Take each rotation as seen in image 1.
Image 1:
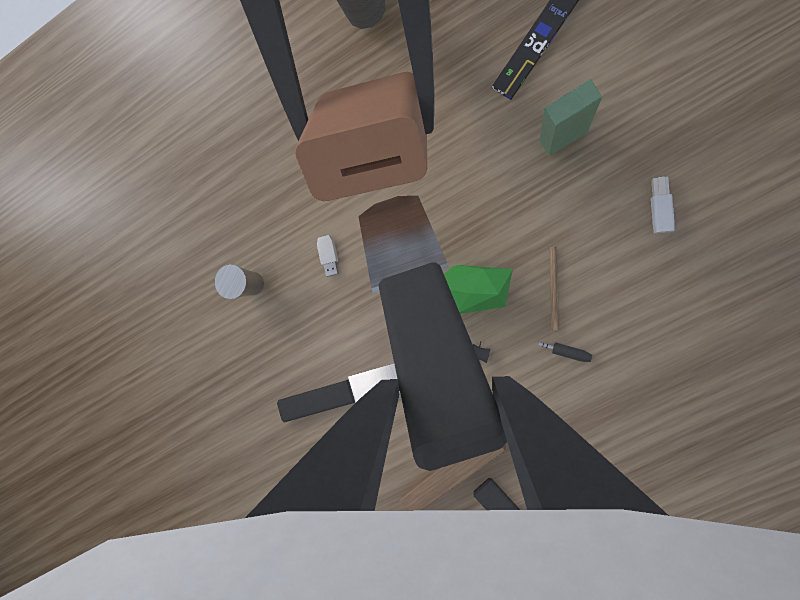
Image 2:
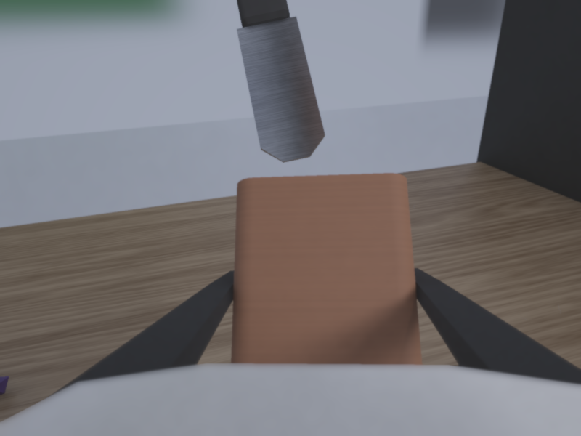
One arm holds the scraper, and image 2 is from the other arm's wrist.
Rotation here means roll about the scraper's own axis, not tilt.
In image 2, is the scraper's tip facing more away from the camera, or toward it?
toward
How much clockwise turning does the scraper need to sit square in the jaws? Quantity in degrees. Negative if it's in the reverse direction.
12
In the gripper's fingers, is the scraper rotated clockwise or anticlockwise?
anticlockwise
